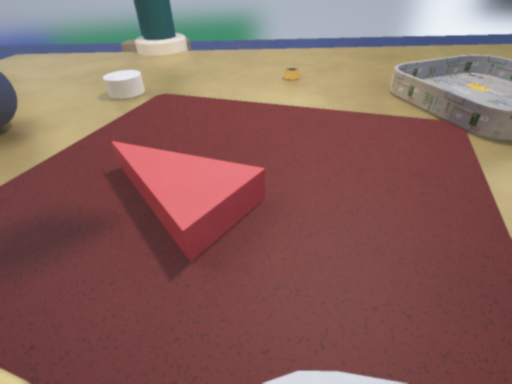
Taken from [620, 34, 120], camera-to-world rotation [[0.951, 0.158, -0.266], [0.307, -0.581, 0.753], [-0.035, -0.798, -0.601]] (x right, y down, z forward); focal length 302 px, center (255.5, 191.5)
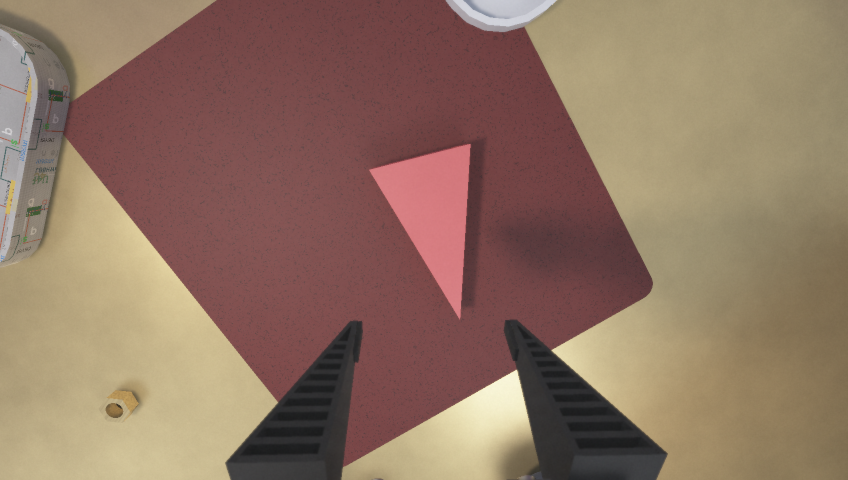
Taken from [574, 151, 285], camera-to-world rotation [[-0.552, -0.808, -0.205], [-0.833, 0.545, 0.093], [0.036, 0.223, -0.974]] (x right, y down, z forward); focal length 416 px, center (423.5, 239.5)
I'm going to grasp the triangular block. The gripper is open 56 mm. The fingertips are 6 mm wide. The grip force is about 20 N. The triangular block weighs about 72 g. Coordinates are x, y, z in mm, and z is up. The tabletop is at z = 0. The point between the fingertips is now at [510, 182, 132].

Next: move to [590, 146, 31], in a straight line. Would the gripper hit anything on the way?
No.

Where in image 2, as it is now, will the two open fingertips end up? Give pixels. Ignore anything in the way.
[351, 115] and [447, 116]

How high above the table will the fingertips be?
31 mm

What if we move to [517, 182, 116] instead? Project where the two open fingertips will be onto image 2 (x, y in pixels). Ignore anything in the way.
[357, 297] and [487, 296]

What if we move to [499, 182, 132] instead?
[378, 347] and [518, 345]

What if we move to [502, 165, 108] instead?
[409, 298] and [532, 297]

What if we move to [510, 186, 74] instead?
[368, 283] and [473, 282]
